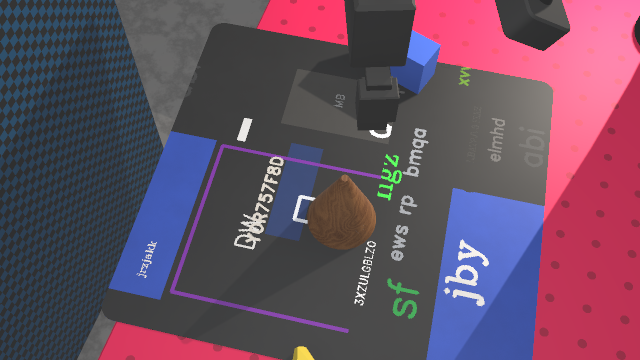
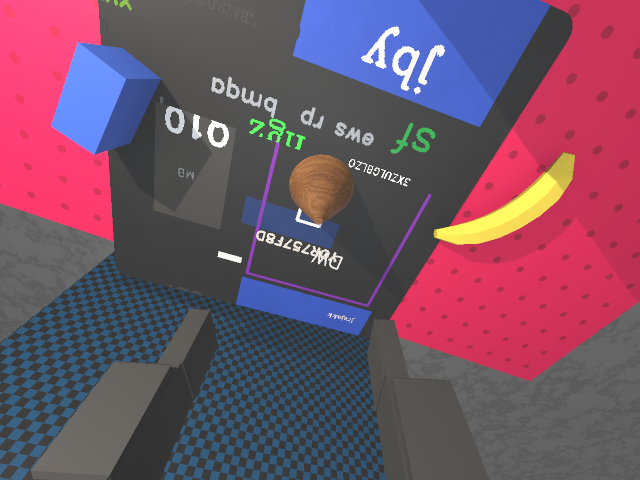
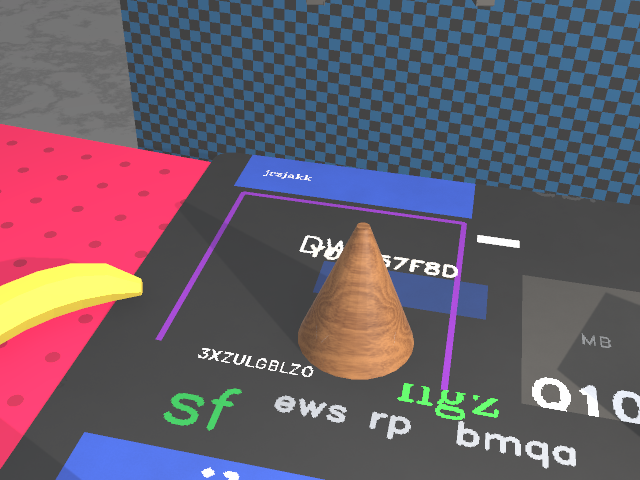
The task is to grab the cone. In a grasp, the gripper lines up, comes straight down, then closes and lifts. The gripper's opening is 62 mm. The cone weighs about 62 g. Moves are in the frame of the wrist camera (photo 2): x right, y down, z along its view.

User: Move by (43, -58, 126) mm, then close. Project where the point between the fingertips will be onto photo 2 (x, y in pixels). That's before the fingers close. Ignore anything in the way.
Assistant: (357, 214)

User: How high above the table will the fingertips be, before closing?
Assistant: 61 mm

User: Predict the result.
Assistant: A finger hits the cone on the way in.
